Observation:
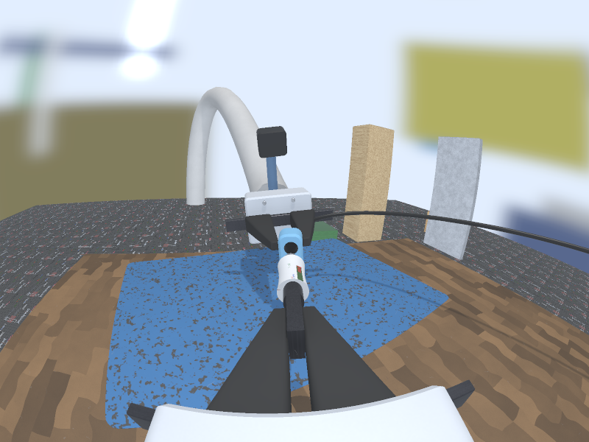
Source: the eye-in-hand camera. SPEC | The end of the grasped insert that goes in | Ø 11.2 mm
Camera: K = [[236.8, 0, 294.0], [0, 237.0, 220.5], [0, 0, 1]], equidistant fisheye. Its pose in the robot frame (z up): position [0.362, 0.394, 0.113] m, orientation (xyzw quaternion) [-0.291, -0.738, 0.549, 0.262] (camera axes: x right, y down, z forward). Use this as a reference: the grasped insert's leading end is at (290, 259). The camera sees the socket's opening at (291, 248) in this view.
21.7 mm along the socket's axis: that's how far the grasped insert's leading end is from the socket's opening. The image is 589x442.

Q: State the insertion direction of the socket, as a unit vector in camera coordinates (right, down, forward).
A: [0.01, -0.34, 0.94]
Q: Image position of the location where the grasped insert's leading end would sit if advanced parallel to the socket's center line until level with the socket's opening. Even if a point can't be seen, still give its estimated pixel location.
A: (291, 247)
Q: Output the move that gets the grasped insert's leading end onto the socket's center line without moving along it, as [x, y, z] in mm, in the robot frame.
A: [0.1, -0.2, -1.2]
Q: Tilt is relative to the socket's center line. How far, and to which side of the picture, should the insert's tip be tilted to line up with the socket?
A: 3° to the right
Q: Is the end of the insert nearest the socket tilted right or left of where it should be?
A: left
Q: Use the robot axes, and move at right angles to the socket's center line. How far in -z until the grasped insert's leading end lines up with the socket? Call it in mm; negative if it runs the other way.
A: 1.2
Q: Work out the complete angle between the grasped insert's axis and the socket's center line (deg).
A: 3°
